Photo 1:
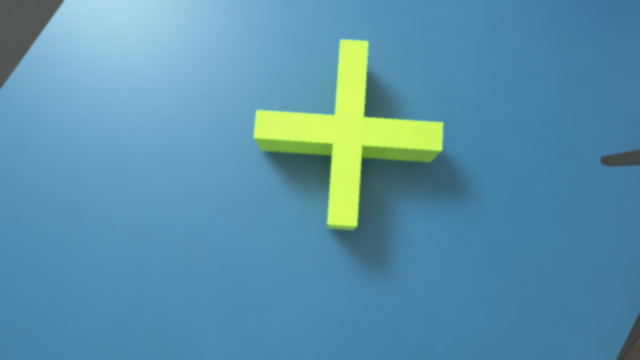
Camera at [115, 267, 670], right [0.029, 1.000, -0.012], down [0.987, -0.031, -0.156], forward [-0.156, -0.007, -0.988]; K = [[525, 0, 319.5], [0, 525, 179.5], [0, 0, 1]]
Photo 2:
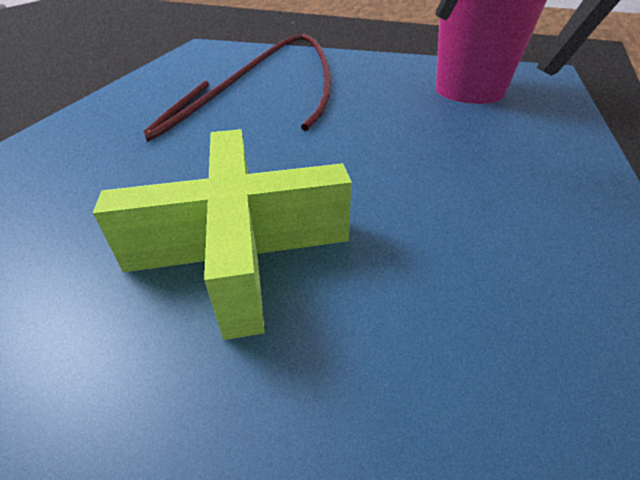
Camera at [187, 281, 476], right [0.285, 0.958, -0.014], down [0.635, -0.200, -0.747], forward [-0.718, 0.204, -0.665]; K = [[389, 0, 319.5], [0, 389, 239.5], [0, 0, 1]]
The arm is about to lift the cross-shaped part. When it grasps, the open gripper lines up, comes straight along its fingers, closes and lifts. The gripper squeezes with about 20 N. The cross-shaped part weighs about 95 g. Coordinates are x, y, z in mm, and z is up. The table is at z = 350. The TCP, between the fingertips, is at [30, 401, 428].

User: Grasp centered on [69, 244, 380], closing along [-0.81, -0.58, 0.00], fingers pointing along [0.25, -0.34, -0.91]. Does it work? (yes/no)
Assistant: no
